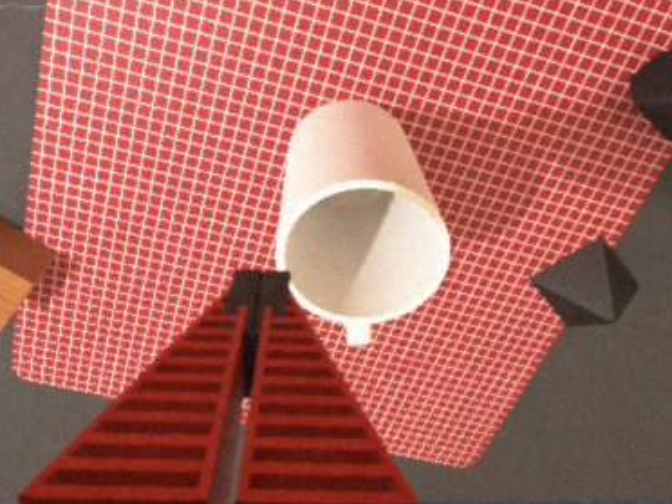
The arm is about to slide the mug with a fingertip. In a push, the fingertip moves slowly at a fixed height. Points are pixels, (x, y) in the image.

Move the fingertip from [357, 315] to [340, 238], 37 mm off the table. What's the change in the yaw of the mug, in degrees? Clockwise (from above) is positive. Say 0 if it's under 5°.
9
